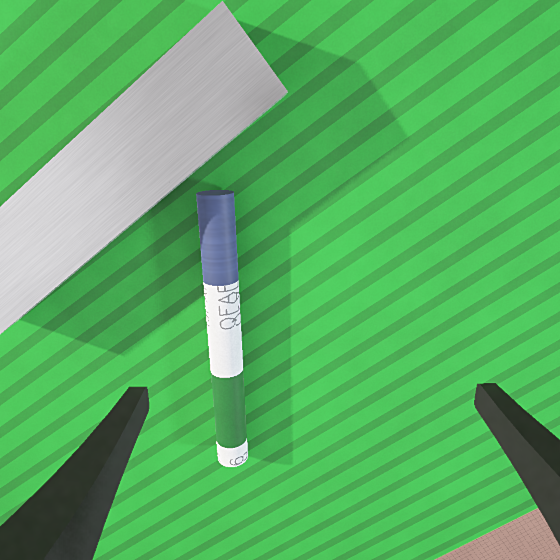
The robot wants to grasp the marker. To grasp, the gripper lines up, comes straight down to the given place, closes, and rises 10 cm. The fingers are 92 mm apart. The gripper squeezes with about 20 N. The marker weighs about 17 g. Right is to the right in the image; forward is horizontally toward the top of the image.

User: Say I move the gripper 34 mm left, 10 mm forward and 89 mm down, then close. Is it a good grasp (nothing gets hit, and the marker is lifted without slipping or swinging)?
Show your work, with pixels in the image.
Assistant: Open fingertips: (121, 264) and (323, 263)
Their height above the table: 7 mm
Way in: clear.
The fingers overlap it by 9 mm from their tips.
Width at the pads: 15 mm
Once gripped, the pads press on it head-on.
Weight: about 17 g
Center of mass: (224, 337), 37 mm horizontally from the middle of where it's gripped
The pads can hold that.
Answer: Yes.

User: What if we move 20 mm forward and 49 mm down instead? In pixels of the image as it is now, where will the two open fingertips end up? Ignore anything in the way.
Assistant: (178, 271) and (427, 269)

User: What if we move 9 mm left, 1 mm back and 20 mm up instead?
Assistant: (88, 449) and (471, 445)

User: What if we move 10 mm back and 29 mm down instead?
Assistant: (173, 372) and (436, 370)
